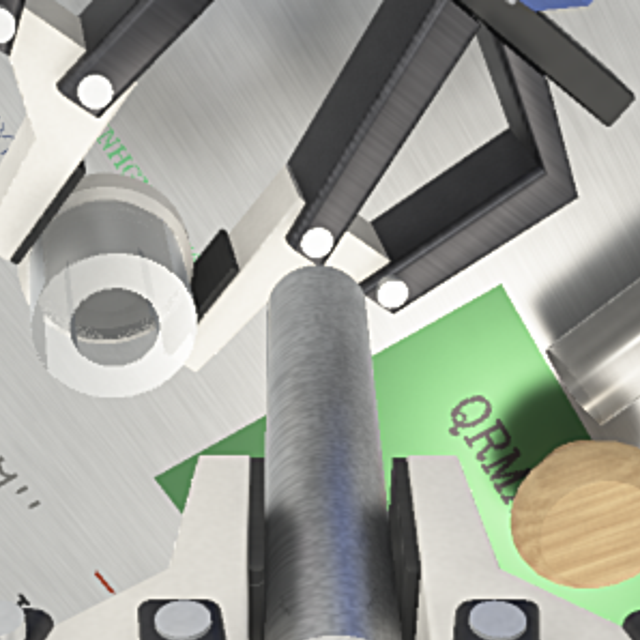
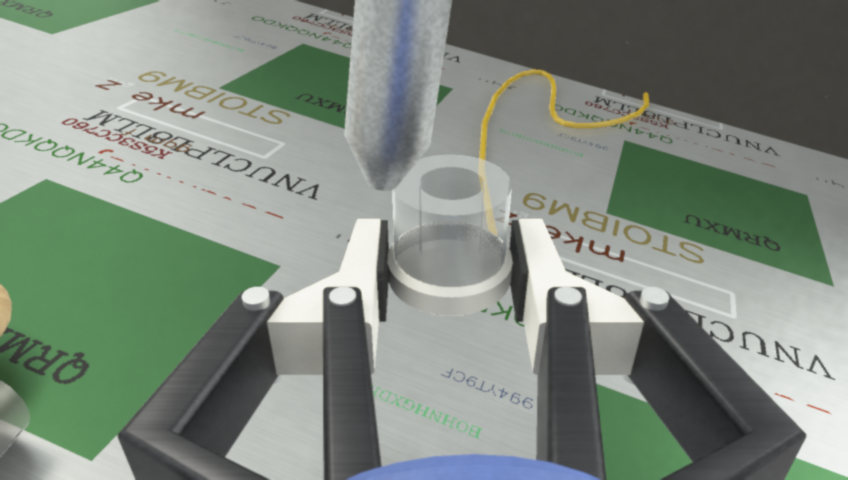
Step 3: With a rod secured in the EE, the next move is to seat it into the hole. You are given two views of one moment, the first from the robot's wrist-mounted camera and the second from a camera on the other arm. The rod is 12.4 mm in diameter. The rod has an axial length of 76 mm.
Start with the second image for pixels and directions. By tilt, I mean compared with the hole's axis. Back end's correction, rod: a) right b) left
b
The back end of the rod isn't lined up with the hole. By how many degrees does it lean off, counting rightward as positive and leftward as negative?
+8°
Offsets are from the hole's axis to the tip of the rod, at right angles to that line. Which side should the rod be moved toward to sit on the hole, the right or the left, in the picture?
right
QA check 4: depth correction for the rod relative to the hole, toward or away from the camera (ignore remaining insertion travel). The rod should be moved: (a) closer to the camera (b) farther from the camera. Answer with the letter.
b
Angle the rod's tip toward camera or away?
away
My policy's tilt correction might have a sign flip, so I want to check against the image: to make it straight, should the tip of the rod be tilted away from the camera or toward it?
The tip should be tilted away from the camera.
